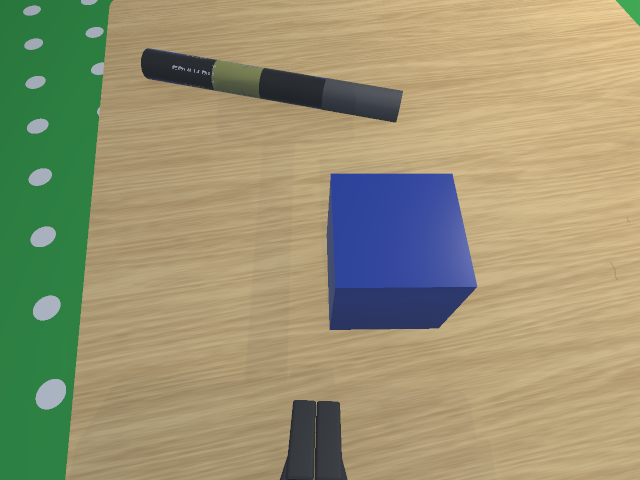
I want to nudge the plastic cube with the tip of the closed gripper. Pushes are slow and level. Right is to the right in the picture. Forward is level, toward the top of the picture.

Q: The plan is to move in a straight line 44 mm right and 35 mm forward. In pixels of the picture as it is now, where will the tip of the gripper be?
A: (431, 309)

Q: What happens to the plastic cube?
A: It slides, and turns counterclockwise by about 15° (seen from above).
